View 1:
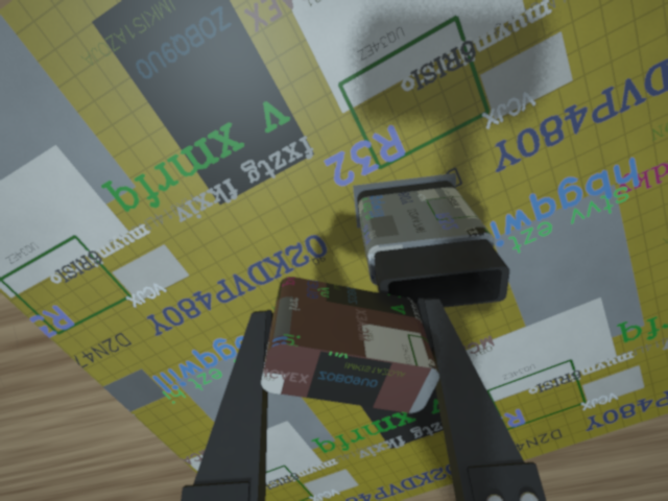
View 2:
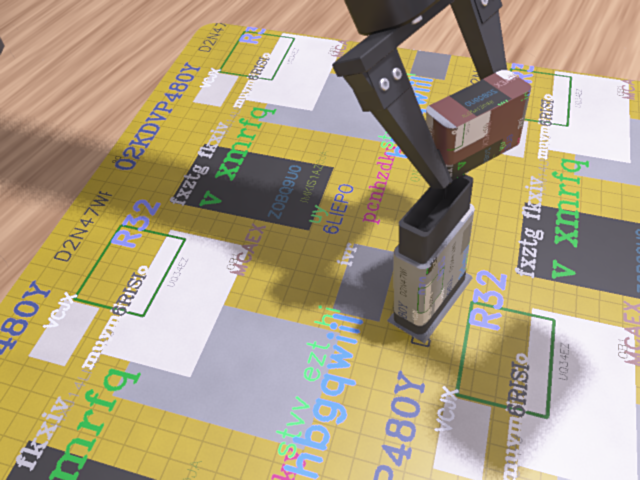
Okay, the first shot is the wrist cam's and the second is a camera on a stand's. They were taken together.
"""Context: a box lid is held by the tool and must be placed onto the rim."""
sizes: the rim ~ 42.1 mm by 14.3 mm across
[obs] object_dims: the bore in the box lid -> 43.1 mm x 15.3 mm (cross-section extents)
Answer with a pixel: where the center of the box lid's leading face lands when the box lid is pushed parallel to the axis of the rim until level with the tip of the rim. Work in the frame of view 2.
x=471, y=155

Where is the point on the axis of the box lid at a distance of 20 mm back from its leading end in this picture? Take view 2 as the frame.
x=476, y=117

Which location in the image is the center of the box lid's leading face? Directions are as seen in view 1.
x=345, y=308

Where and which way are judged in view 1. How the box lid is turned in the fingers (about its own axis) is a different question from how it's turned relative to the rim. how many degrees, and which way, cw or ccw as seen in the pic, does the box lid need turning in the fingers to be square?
18° ccw

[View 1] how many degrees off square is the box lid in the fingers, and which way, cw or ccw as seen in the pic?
18° cw

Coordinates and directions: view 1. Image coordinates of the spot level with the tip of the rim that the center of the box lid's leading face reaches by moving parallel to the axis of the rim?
x=344, y=305

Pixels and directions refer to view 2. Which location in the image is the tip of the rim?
x=436, y=200

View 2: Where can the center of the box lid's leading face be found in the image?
x=471, y=152

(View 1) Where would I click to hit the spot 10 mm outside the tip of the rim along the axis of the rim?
x=452, y=310

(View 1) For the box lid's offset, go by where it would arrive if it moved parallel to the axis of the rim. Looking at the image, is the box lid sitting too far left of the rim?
Yes

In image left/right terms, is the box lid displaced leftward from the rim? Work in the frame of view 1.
Yes

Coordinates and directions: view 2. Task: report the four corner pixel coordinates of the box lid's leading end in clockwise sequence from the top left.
x=419, y=162, x=496, y=122, x=523, y=142, x=445, y=184

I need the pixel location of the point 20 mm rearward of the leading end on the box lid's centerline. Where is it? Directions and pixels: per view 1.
x=348, y=352

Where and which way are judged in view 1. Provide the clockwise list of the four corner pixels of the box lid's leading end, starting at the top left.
x=281, y=273, x=419, y=299, x=401, y=340, x=272, y=317

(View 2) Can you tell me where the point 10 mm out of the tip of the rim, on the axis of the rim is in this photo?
x=438, y=184

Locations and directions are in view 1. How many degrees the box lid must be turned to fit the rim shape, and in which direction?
21° counterclockwise

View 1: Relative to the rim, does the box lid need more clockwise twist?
No.

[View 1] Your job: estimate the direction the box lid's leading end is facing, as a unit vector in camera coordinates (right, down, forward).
[-0.02, -0.50, 0.87]

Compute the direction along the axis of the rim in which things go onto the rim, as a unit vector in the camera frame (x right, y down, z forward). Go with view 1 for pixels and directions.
[-0.02, -0.51, 0.86]

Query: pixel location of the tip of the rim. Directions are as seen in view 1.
x=444, y=290
